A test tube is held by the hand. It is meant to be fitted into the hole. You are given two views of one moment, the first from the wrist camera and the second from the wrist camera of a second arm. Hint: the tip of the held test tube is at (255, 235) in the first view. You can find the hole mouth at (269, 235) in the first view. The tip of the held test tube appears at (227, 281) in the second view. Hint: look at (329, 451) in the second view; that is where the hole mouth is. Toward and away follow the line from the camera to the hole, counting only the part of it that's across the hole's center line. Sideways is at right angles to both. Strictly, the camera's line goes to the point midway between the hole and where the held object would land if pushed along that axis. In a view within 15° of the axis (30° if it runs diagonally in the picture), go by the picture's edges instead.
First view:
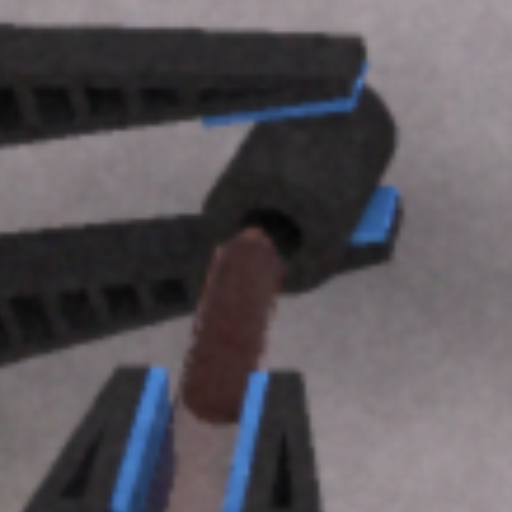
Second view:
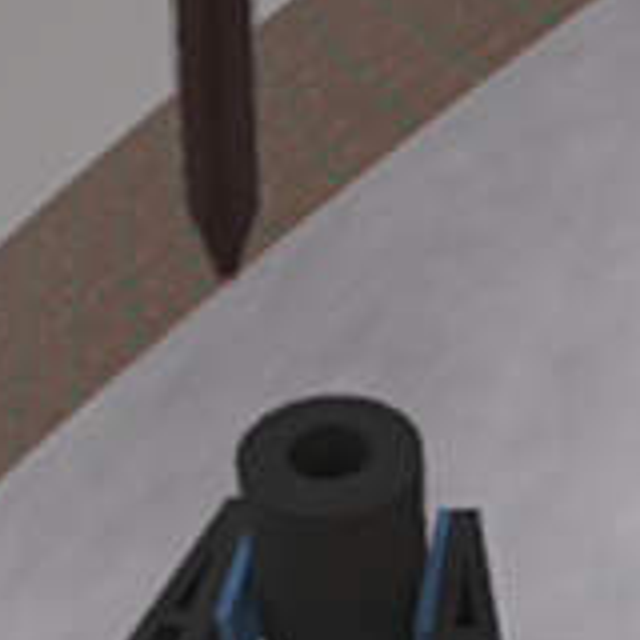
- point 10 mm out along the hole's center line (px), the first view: (246, 276)
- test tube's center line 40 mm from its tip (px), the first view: (207, 437)
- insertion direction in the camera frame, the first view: [0.24, -0.61, 0.76]
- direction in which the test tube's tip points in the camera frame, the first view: [0.04, -0.59, 0.81]
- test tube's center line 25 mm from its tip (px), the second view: (214, 43)
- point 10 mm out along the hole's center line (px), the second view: (322, 376)
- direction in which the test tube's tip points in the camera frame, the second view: [-0.03, 0.85, 0.53]
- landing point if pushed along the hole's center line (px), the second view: (244, 409)
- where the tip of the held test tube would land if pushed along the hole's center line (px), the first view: (296, 165)
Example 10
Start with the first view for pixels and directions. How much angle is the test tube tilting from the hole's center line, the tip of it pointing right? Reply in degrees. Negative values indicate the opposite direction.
-9
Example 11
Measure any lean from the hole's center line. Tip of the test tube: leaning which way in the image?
Left
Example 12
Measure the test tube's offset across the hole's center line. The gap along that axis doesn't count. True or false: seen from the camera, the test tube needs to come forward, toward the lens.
False
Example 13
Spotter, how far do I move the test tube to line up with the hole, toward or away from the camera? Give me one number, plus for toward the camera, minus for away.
-12 mm
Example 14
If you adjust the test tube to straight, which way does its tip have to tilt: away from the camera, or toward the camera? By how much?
Toward the camera, 8 degrees
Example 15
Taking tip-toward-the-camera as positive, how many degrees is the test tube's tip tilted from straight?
-8 degrees
